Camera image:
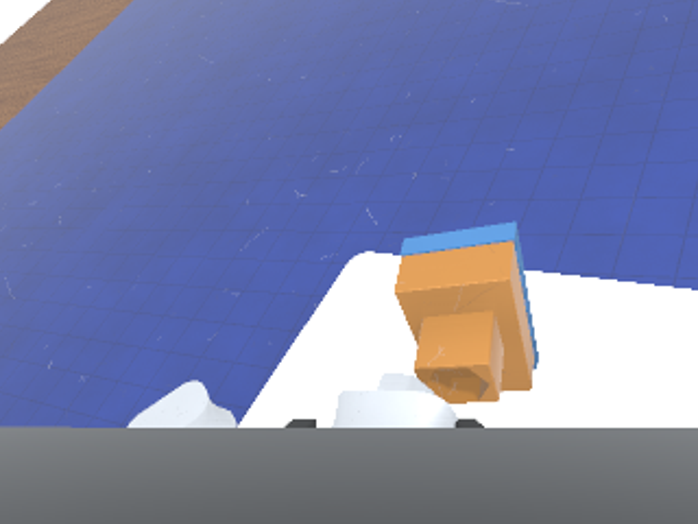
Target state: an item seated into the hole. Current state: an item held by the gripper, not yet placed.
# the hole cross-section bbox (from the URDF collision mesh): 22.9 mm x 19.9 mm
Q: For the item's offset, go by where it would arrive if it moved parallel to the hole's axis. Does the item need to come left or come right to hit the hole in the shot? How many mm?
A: Right, 17.0 mm
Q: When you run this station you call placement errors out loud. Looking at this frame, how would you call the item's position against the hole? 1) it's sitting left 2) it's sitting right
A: 1
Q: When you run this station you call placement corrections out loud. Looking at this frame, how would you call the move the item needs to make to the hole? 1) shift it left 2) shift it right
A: 2
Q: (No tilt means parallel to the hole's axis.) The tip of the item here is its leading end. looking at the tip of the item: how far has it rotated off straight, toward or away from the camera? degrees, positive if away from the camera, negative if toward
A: +4°
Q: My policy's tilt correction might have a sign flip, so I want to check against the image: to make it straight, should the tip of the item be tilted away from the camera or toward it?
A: The tip should be tilted toward the camera.
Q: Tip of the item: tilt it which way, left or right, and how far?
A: 10° to the left
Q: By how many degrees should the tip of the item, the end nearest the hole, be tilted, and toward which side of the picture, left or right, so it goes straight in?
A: 10° to the left
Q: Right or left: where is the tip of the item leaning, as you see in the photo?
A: right
